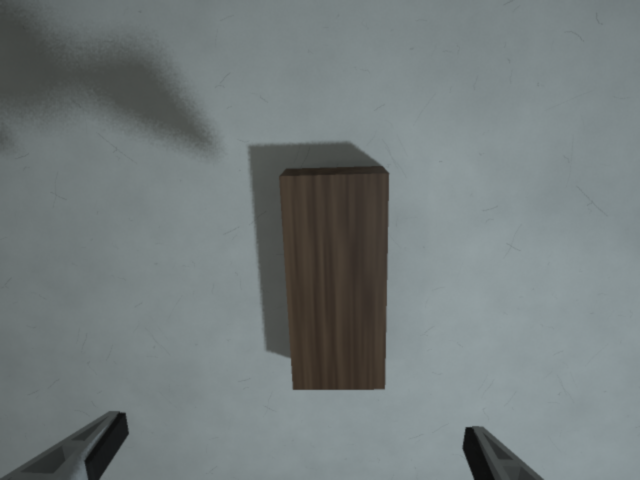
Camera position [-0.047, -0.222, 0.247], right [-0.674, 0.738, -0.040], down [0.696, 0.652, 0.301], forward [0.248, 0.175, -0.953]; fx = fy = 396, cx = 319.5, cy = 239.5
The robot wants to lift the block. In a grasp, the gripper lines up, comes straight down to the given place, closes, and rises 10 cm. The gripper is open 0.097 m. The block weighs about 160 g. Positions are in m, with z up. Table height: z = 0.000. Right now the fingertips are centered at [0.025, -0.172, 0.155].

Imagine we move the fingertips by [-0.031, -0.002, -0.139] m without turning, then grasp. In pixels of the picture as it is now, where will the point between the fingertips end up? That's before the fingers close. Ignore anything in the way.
[347, 223]

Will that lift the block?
Yes.

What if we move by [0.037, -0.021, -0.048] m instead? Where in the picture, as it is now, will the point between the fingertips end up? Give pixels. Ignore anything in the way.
[208, 365]

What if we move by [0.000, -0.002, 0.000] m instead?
[287, 425]

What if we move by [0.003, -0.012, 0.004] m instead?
[252, 423]

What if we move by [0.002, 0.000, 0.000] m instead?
[288, 433]

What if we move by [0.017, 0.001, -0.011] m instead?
[264, 436]

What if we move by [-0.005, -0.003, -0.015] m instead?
[302, 379]
